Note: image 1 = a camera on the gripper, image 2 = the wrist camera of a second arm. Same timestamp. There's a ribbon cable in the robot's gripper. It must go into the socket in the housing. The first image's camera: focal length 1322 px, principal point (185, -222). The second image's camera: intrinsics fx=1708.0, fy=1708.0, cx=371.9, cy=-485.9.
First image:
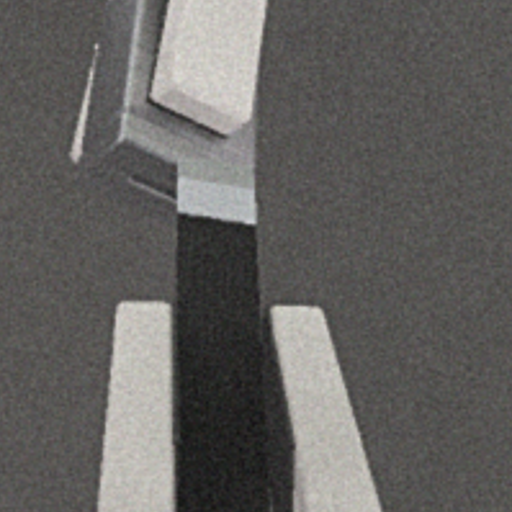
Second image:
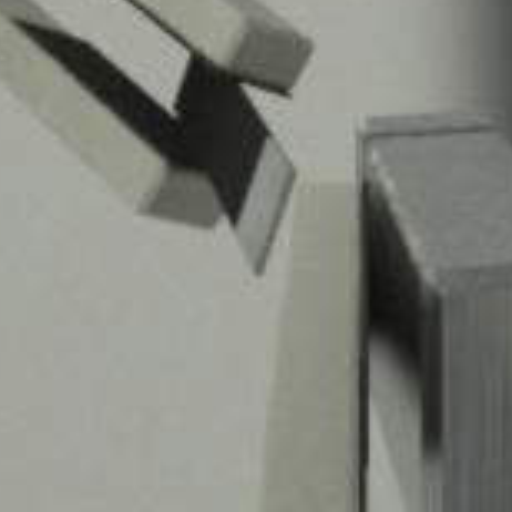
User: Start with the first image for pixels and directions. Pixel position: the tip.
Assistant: (215, 163)
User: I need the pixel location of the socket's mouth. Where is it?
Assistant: (164, 192)
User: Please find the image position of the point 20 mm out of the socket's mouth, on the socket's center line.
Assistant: (152, 314)
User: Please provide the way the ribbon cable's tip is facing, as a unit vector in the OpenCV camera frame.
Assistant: [0.01, -0.52, 0.85]
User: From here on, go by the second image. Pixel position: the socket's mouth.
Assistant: (424, 230)
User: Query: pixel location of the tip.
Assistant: (275, 223)
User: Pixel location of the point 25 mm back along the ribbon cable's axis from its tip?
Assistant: (228, 137)
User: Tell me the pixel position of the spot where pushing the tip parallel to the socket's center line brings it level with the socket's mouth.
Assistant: (279, 237)
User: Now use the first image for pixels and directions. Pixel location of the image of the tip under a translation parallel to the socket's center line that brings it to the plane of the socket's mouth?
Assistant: (217, 143)
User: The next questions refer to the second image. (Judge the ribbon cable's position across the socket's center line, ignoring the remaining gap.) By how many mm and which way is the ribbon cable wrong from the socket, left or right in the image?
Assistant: 13.9 mm left
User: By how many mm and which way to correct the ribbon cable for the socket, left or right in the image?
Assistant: 13.9 mm right
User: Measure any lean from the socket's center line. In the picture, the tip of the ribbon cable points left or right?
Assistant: right
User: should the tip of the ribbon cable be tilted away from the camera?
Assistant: no
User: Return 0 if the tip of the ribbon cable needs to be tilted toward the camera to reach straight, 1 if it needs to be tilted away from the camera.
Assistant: 0
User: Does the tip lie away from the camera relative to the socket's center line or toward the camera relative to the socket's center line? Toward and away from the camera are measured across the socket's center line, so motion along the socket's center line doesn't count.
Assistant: Toward
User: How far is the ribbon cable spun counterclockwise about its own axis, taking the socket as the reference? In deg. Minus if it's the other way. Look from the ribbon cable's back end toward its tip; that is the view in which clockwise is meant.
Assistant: 20
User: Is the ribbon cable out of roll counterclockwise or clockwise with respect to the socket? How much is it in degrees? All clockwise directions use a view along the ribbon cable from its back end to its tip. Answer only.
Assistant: 20° counterclockwise
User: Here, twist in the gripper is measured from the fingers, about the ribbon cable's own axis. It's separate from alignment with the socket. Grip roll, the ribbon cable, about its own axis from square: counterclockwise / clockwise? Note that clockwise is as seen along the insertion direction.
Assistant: Clockwise
